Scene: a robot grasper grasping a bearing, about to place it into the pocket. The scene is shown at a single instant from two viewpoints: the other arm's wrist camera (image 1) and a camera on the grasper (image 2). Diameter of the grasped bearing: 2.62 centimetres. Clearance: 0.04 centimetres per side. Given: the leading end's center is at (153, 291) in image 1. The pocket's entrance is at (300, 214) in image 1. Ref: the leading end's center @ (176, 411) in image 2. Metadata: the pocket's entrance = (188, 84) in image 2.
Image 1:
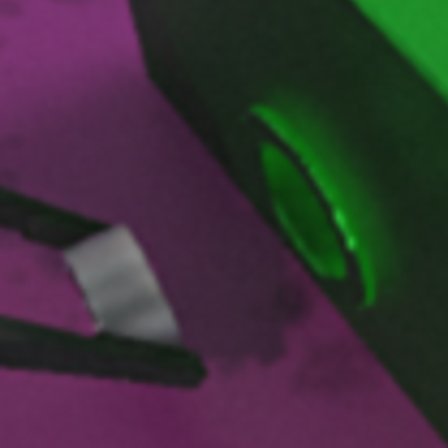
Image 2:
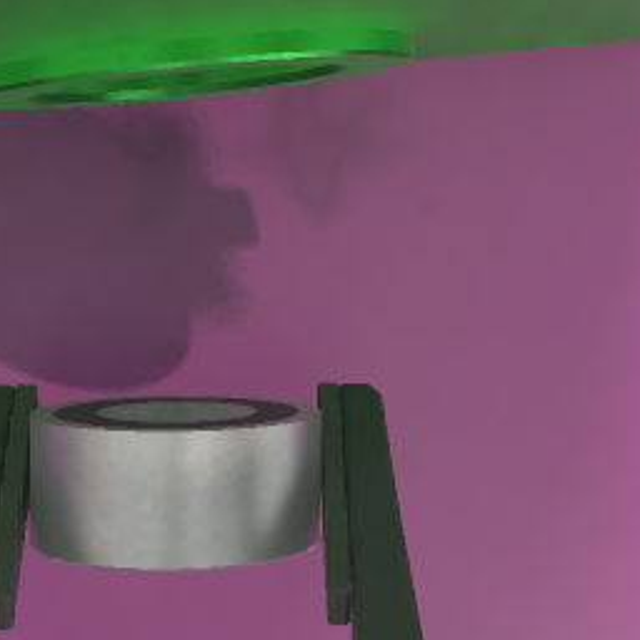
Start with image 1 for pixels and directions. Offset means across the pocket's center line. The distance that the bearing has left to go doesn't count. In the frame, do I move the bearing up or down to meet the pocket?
down
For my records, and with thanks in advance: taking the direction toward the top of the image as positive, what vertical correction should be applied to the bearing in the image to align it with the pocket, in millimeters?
-1.5 mm
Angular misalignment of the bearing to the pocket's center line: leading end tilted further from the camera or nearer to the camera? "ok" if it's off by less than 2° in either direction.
Nearer
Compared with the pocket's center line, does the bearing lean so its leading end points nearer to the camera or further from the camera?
Nearer
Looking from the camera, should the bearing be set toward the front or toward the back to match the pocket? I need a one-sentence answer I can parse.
It should be set toward the front.
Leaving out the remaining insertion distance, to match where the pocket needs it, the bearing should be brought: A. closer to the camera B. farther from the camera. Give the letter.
A
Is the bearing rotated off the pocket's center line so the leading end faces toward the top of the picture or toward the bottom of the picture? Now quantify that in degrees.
5° down
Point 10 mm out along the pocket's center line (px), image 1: (253, 241)
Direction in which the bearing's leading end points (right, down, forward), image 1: [0.88, -0.44, 0.16]
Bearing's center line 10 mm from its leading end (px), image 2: (176, 522)
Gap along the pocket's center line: 29.3 mm
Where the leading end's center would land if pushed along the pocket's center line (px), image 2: (143, 91)
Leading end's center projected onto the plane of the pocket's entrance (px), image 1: (290, 210)
